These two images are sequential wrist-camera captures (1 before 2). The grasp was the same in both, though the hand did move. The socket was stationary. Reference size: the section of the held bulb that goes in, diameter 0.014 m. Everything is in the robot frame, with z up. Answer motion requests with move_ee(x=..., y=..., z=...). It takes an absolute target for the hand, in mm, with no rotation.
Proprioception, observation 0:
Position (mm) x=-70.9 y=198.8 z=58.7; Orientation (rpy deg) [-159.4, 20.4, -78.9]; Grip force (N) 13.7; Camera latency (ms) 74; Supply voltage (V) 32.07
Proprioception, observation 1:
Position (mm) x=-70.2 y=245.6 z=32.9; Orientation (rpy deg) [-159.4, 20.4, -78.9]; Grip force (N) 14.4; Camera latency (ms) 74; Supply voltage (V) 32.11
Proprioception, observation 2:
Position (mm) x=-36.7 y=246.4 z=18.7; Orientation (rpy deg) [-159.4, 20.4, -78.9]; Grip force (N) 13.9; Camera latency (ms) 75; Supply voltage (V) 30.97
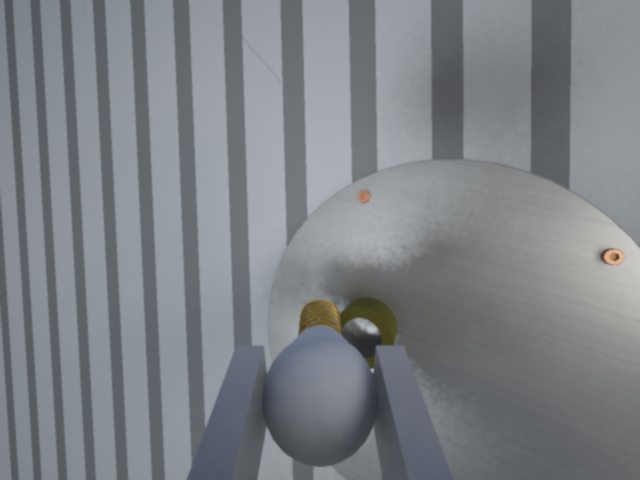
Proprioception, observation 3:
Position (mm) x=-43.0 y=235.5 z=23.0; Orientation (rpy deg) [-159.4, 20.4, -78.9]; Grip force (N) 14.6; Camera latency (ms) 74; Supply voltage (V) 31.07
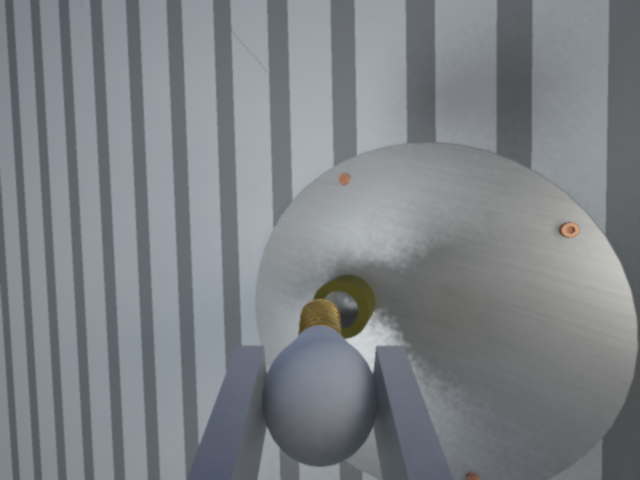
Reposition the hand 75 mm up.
move_ee(x=-43.0, y=235.5, z=98.0)

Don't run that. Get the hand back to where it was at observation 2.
move_ee(x=-36.7, y=246.4, z=18.7)
